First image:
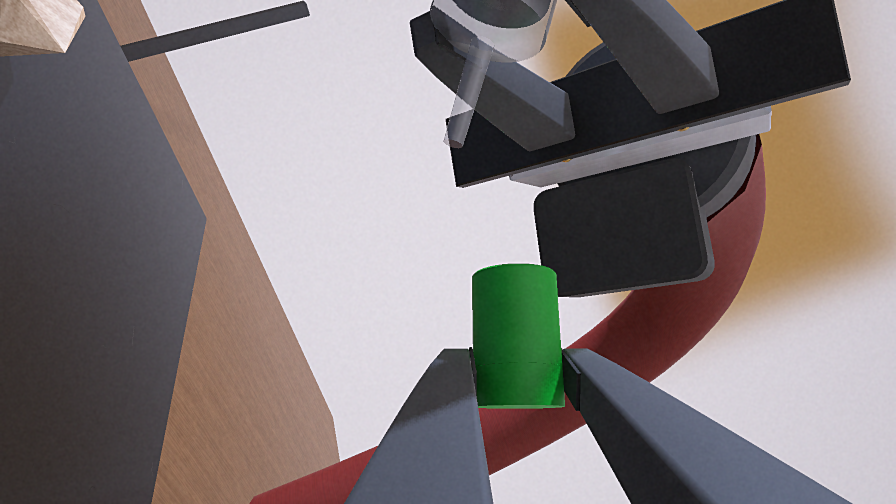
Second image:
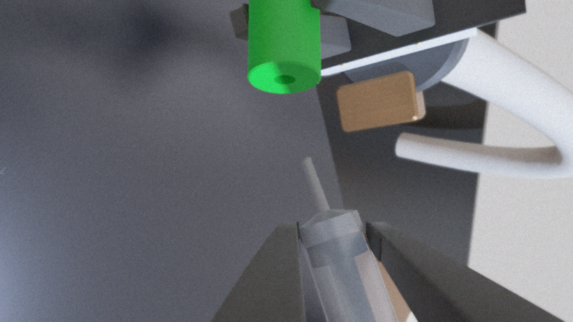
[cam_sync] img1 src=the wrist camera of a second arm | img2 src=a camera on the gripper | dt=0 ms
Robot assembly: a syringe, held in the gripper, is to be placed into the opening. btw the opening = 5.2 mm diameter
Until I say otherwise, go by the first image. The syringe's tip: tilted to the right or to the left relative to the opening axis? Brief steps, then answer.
Tip at (453, 143)
20 mm back along its center line: (485, 33)
If it were straight, that would be at (452, 40)
The difference has a component of 33.6 px to the right
At about 5.95 px/mm, that's 33.6 / 5.95 = 5.6 mm
Its tail end leans asin(5.6 / 20) = 16° that way, so its tip points to the left
Answer: Left
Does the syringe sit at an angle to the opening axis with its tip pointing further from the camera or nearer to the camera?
Further
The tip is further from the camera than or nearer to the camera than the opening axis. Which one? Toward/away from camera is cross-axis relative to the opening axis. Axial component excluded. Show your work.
The first image: tip at (453, 143), opening at (513, 275)
The second image: tip at (305, 158), opening at (284, 79)
Let g be the gap along the axis, d the offset away from the first image's camera, and s the offset to the right in the first image
s ≈ -10.3 mm
In the first image it looks 21.2 mm out along the axis: 0.96 g - 0.27 d - 0.01 s = 21.2
In the second image it looks 6.9 mm across the axis (right is positive): -0.48 d + 0.88 s = 6.9
Solving: g = 12.6 mm, d = -33.3 mm
Answer: Nearer
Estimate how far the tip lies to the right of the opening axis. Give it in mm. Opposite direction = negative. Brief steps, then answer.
Tip at (453, 143), opening at (513, 275)
Gap along the axis ≈ 12.4 mm
Pushed straight in, it lands at (453, 216)
Its miss has a component of 57.4 px to the left
Scale that way ≈ 5.55 px/mm
Offset = 57.4 / 5.55 = 10.3 mm
Answer: -10.3
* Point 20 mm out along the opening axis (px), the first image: (510, 188)
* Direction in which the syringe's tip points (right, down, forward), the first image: [-0.27, 0.95, -0.17]
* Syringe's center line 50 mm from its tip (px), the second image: (359, 312)
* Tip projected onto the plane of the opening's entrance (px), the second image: (305, 122)
